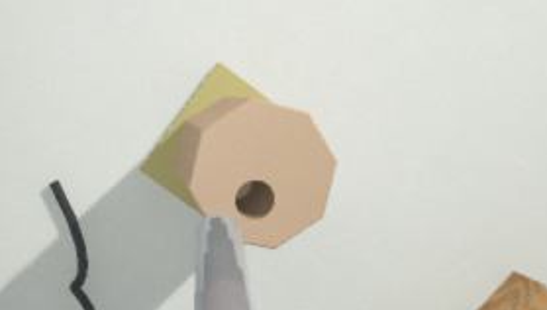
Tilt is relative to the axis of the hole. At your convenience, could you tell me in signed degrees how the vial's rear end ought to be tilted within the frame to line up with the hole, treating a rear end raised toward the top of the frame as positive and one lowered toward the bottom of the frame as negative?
+3°
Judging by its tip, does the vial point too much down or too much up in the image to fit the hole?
up
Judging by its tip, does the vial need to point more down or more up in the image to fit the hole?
down
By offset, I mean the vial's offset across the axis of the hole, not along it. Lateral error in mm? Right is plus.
-20 mm
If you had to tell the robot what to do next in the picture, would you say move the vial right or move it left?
I'd say move it right.
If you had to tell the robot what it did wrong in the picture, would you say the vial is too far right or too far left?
I'd say it's too far left.
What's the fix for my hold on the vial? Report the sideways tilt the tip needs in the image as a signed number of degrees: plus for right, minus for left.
-6°
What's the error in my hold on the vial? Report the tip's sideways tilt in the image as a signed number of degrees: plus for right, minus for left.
6°
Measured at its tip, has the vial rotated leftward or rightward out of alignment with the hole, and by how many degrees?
Rightward, 6°
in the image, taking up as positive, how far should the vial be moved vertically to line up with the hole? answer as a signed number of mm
+4 mm
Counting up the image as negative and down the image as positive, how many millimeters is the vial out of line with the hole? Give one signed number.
+4 mm
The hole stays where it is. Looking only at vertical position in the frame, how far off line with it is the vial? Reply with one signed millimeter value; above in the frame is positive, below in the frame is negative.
-4 mm
